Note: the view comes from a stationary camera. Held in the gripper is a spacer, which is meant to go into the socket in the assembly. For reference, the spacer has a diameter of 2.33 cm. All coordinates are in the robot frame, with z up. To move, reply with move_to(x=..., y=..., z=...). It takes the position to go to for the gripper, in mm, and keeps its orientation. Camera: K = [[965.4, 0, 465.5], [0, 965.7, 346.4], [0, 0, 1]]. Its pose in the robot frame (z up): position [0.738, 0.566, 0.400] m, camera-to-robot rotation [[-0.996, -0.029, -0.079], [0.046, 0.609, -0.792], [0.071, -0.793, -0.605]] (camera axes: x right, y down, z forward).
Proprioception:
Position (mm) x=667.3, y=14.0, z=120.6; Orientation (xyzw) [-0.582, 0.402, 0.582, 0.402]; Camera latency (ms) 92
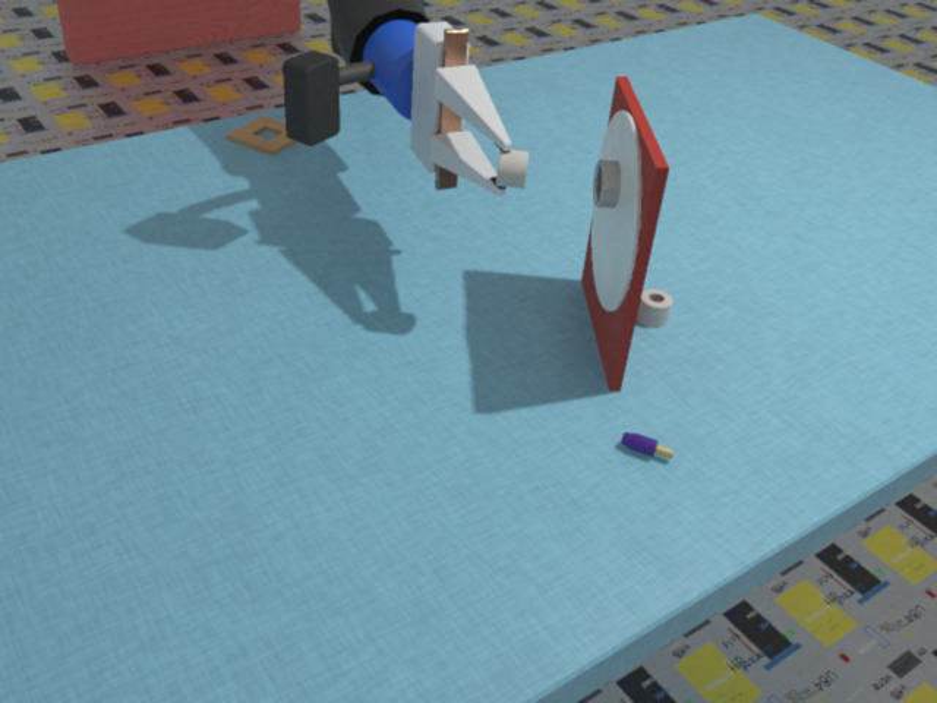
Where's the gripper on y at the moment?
14.0 mm
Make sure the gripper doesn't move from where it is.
move_to(x=667.3, y=14.0, z=120.6)
